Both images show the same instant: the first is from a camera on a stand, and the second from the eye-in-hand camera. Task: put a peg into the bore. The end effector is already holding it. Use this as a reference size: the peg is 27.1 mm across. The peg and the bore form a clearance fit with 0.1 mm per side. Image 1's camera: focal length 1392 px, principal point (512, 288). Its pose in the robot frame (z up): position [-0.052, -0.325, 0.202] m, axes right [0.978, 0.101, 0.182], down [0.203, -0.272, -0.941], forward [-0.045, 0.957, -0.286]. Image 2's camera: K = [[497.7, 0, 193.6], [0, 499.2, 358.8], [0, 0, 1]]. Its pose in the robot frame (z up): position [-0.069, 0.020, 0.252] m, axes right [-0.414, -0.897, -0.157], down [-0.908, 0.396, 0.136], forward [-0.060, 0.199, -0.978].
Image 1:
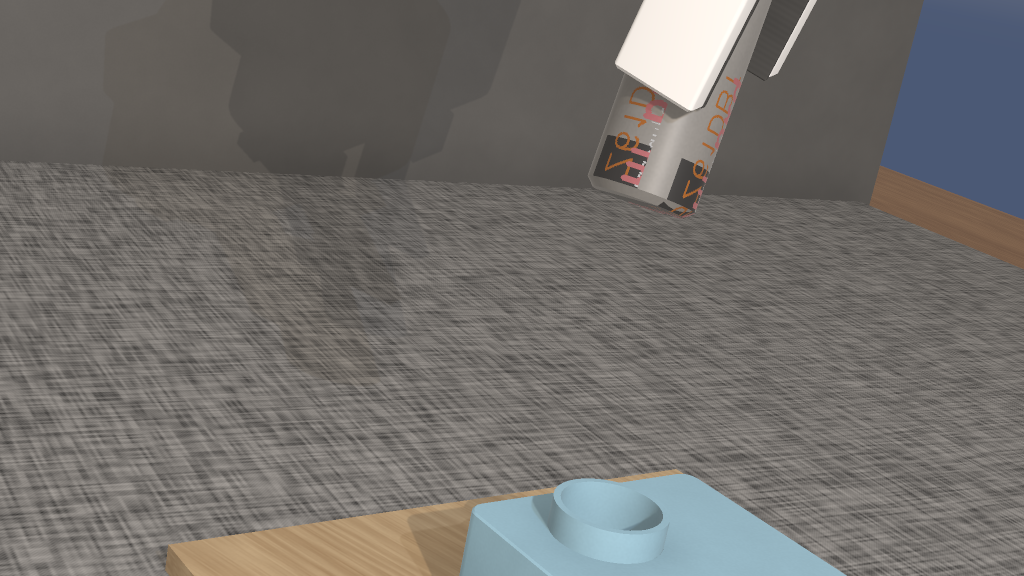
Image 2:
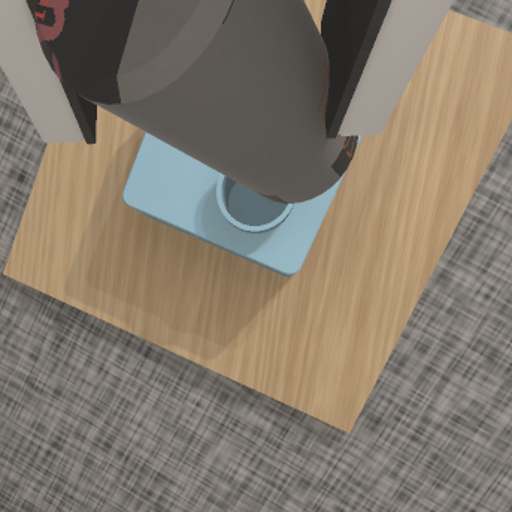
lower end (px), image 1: (638, 202)
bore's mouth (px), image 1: (611, 505)
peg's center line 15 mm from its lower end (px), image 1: (659, 143)
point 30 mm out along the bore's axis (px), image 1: (635, 400)
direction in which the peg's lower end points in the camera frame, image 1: [-0.34, 0.94, 0.02]
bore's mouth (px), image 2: (256, 190)
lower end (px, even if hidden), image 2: (297, 143)
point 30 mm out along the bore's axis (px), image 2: (252, 172)
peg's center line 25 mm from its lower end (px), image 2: (261, 104)
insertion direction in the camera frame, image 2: [0.16, -0.14, 0.98]
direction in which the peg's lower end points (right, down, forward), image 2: [0.45, -0.11, 0.89]
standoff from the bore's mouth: 82.5 mm
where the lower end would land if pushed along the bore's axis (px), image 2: (287, 204)
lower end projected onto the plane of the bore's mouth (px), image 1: (571, 511)
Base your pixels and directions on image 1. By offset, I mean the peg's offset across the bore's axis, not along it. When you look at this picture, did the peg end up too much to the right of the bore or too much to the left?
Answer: left
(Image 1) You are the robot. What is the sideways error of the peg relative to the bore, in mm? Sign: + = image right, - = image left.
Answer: -9.9 mm
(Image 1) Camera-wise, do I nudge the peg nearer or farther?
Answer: farther
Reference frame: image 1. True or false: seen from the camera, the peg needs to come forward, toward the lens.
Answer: False
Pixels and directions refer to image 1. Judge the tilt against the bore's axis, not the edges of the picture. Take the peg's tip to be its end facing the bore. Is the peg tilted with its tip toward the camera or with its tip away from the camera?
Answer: It's tilted 16° with its tip toward the camera.
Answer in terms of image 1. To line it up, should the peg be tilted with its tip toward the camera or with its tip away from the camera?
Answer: Tilt it 16° with its tip away from the camera.
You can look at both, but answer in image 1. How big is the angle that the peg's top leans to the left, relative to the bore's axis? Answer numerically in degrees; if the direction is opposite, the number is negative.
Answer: -7
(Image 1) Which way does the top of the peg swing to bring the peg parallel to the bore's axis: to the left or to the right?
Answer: left
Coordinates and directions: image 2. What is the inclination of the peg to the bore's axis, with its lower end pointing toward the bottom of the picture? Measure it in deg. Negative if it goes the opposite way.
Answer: 1
